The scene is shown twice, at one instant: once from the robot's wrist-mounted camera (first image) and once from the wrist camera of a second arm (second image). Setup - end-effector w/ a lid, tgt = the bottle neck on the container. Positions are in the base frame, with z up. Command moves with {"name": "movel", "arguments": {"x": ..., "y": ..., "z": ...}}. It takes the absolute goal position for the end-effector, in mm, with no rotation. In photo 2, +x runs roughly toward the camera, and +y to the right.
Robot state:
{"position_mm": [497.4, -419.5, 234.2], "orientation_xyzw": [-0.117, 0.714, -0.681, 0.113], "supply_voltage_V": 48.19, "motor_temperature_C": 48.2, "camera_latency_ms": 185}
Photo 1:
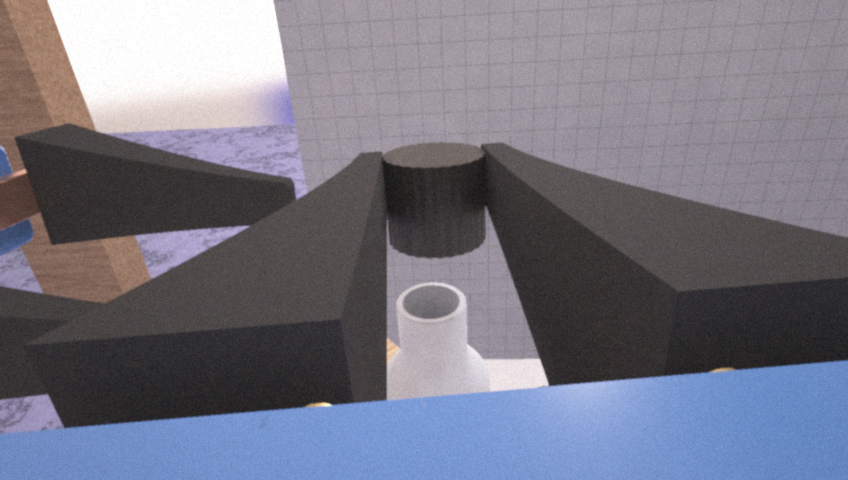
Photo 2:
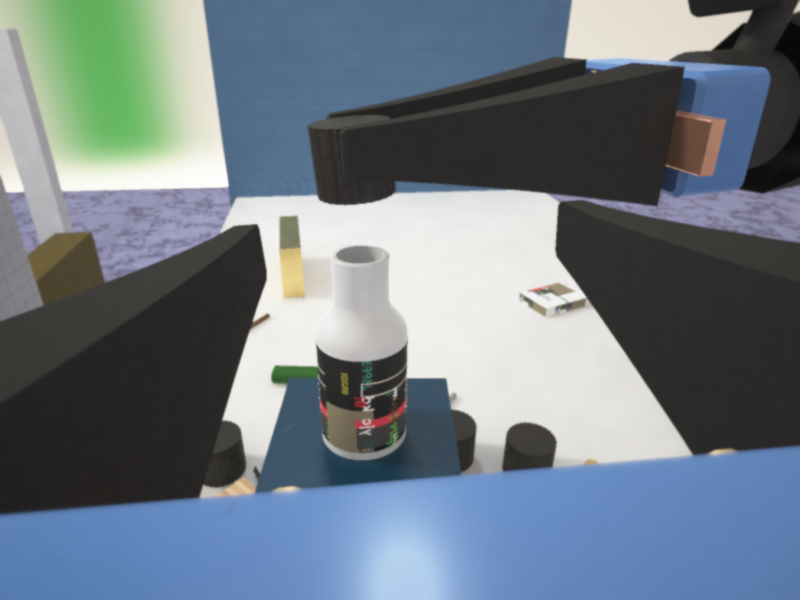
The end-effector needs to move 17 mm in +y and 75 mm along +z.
{"name": "movel", "arguments": {"x": 497.4, "y": -402.5, "z": 309.2}}
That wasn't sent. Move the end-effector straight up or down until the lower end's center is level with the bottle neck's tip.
{"name": "movel", "arguments": {"x": 497.4, "y": -419.5, "z": 210.3}}
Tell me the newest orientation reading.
[-0.117, 0.714, -0.681, 0.113]
